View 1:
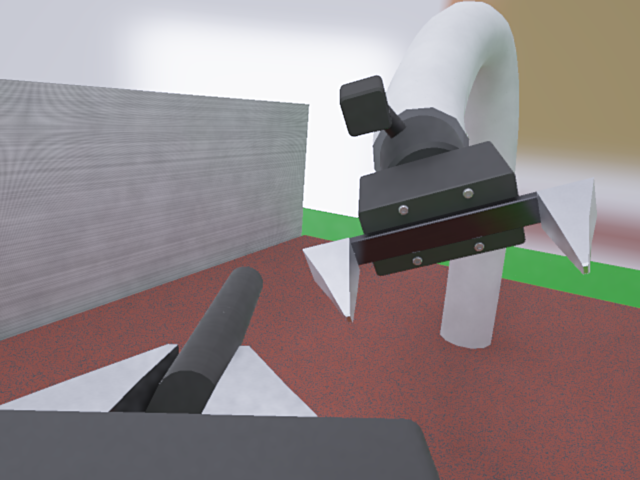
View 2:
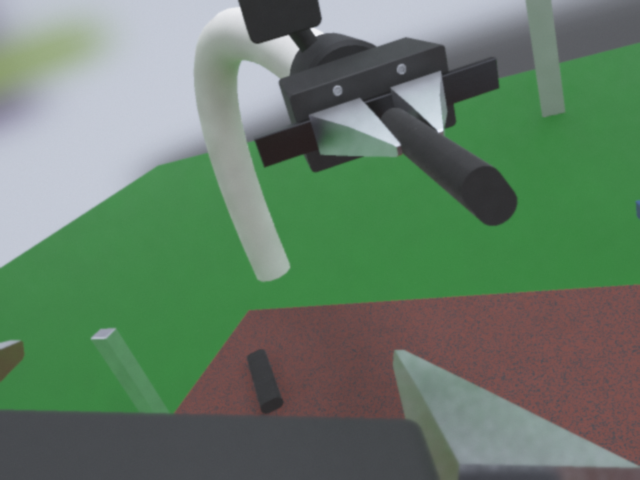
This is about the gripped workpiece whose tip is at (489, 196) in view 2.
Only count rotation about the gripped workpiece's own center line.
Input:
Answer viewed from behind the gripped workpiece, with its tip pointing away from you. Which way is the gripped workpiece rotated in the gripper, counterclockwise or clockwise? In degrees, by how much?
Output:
26° clockwise
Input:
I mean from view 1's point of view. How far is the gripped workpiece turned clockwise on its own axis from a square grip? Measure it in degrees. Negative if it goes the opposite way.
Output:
26
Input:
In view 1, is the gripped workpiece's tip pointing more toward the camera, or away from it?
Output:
Away
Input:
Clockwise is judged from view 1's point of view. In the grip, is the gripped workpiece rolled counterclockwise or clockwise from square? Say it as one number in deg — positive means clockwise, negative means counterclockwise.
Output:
26
